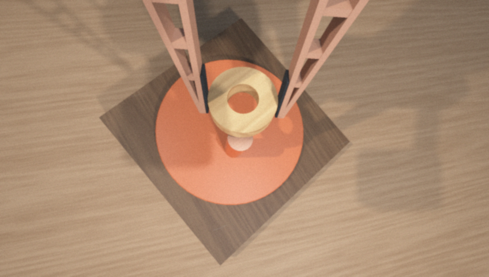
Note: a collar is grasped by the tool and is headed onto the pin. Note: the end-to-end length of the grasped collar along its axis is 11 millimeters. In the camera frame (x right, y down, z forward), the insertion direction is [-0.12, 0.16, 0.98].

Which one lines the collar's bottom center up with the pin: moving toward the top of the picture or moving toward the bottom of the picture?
down
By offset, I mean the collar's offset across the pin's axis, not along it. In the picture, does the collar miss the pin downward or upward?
It misses upward in the picture.
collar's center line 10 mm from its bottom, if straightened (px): [244, 100]
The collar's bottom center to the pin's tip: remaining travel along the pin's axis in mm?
Can't tell exactly when looking along the axis: probably 5 to 20 mm. A look from the side would help.
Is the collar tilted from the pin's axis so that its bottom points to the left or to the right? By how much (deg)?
4° right
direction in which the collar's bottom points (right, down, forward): [-0.05, 0.23, 0.97]
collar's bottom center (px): [242, 106]
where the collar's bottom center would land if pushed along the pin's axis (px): [240, 110]
